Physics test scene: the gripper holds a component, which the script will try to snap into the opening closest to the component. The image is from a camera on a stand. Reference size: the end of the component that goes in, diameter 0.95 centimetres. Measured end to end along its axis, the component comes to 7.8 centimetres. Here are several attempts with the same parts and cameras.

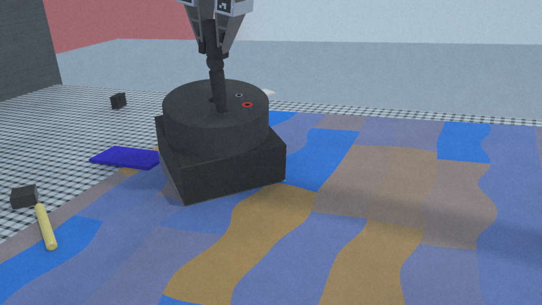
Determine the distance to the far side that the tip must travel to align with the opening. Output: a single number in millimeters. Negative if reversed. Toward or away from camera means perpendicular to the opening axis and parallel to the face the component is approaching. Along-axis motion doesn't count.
+5

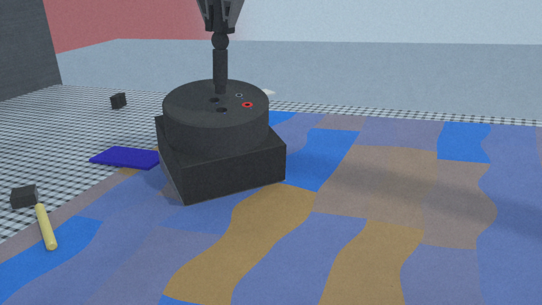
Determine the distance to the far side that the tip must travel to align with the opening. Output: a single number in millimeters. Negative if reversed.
+4

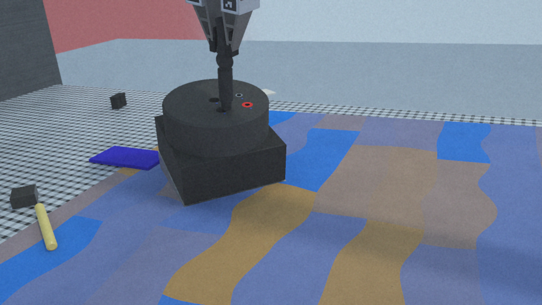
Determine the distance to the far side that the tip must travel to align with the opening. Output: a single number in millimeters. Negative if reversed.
+3

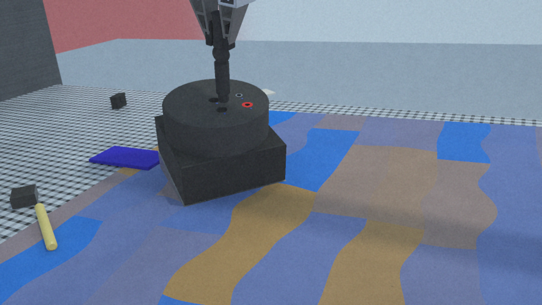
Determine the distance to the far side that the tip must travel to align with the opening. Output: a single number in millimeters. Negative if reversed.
-5

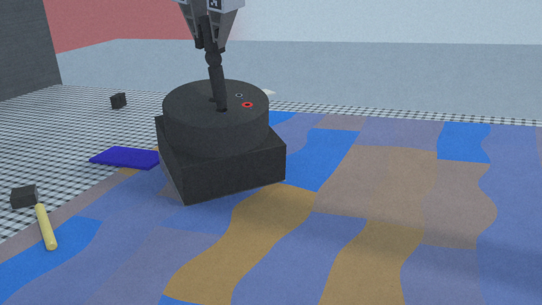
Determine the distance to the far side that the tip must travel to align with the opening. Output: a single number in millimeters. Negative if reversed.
-1
